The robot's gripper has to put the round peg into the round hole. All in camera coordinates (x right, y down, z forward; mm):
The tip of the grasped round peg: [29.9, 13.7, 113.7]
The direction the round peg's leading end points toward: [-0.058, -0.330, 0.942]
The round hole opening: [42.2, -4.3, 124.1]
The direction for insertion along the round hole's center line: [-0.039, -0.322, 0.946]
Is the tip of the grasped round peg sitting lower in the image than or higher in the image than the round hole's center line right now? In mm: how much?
Lower, 14 mm
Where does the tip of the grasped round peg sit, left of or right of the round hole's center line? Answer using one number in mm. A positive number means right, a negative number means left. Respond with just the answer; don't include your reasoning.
-13
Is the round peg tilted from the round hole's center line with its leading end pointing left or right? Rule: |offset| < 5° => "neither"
neither
